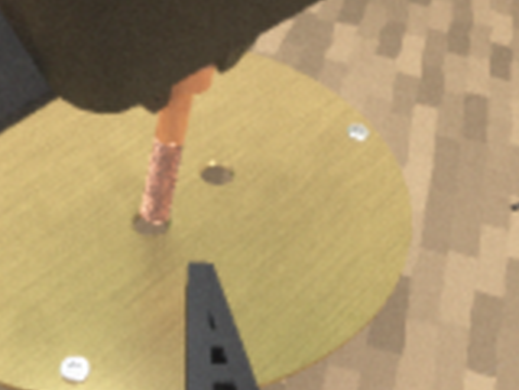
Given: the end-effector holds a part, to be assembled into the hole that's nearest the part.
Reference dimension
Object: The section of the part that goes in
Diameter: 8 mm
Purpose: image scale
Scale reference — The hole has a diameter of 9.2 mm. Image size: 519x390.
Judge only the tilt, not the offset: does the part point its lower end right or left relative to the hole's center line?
Left
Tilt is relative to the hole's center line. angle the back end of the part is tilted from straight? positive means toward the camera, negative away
-4°
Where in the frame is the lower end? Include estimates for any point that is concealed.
(154, 214)
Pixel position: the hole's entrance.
(151, 222)
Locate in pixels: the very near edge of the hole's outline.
(151, 234)
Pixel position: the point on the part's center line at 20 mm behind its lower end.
(166, 153)
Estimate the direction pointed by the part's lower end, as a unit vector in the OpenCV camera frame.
[-0.10, 0.70, 0.70]
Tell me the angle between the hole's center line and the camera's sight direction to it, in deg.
48
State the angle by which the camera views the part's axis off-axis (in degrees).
53
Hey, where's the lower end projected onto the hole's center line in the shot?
(151, 218)
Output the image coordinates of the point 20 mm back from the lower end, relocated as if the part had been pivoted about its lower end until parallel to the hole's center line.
(156, 155)
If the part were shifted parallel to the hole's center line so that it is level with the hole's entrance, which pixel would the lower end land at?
(154, 219)
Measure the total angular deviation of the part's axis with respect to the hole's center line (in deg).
8
